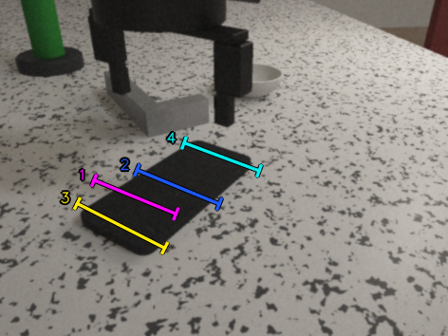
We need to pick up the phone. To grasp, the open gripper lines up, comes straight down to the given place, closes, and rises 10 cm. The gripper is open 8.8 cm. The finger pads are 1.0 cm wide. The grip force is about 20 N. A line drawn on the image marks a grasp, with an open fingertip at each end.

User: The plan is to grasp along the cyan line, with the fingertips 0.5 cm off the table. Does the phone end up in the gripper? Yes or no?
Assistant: Yes
